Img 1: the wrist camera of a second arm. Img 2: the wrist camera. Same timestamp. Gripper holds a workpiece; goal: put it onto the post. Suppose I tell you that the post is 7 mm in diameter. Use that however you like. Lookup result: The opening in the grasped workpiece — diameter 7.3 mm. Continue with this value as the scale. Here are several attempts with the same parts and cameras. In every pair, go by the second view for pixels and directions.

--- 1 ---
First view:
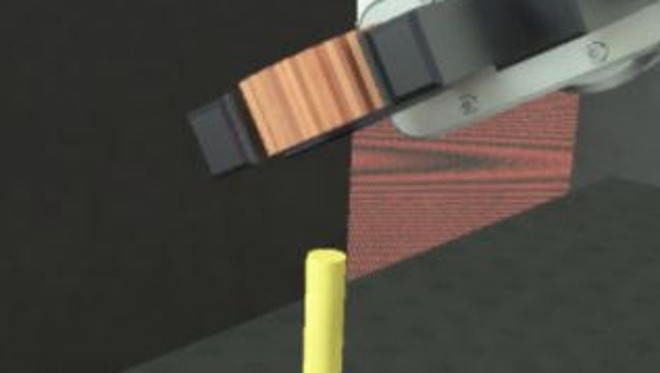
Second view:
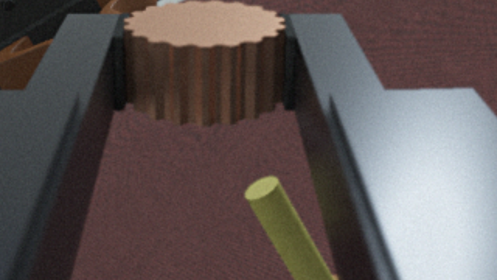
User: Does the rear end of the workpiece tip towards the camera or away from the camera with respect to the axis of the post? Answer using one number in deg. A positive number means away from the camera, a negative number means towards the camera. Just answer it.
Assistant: -6
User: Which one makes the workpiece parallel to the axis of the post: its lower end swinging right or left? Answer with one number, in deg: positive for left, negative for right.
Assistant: -28

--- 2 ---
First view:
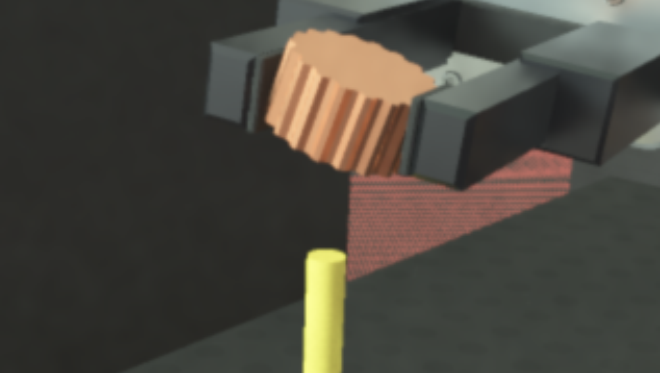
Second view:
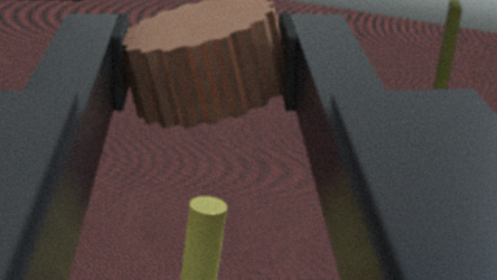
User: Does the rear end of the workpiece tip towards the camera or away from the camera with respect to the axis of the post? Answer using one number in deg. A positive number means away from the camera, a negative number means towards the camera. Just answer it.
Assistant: -1
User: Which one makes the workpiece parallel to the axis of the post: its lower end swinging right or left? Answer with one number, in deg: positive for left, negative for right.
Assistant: 20

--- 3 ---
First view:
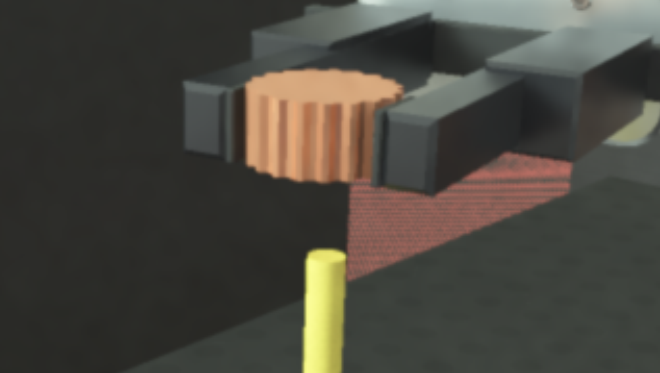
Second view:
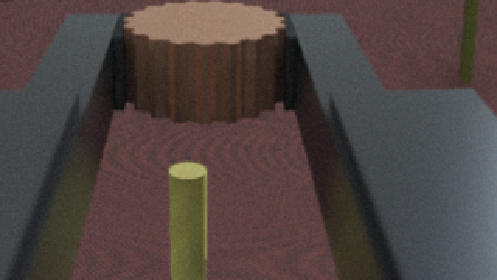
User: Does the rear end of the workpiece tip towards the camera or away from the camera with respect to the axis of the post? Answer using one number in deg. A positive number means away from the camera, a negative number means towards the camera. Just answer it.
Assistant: 1
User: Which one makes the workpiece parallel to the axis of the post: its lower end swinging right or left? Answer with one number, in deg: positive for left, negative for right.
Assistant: 0

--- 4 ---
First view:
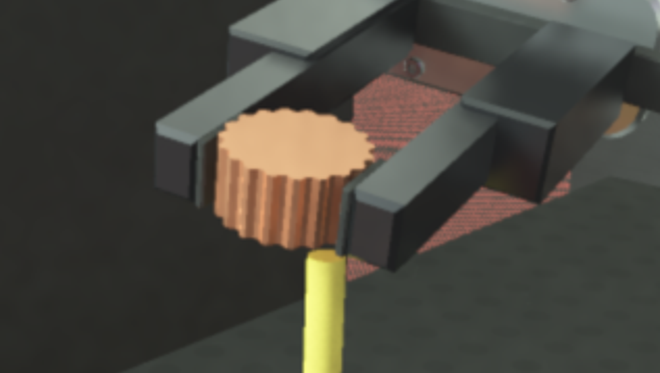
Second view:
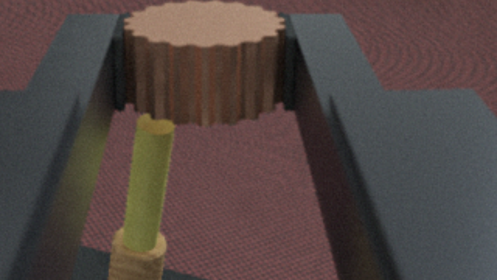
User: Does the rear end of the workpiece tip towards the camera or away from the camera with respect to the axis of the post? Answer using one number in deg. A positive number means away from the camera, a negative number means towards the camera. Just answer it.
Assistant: 8
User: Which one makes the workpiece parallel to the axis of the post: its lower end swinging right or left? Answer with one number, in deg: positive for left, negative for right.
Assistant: 9

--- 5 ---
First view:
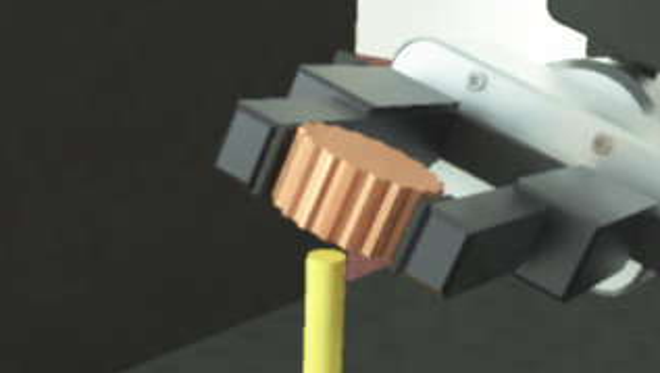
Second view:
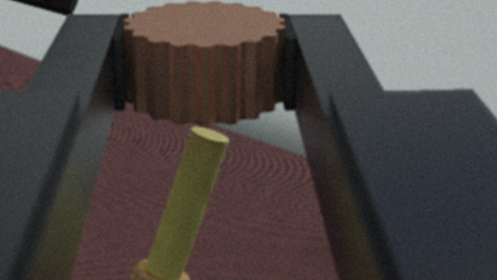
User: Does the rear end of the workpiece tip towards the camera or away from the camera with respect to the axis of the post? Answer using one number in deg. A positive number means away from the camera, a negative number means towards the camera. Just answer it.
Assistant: -12
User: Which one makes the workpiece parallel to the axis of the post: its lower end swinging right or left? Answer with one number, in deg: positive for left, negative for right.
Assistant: 17
